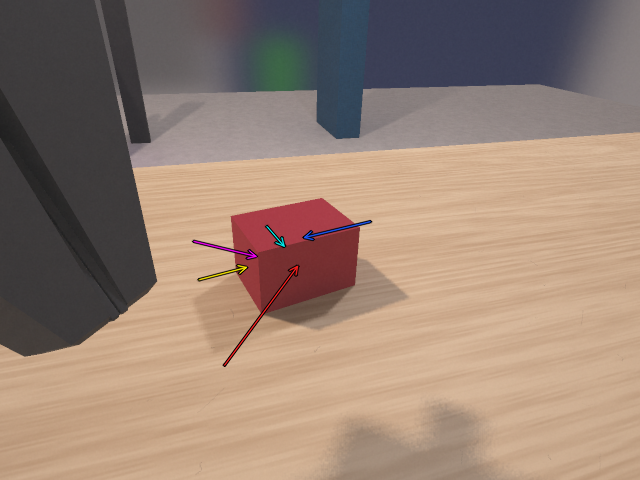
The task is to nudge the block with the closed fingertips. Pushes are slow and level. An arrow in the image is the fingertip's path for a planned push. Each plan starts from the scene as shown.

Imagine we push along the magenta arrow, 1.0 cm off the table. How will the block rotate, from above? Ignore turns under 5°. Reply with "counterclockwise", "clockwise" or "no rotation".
counterclockwise

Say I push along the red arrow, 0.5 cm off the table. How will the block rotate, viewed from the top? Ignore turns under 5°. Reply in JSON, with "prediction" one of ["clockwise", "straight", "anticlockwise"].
{"prediction": "clockwise"}

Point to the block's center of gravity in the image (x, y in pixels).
(294, 251)

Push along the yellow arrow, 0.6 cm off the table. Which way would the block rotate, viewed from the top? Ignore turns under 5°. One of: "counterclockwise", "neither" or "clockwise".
clockwise
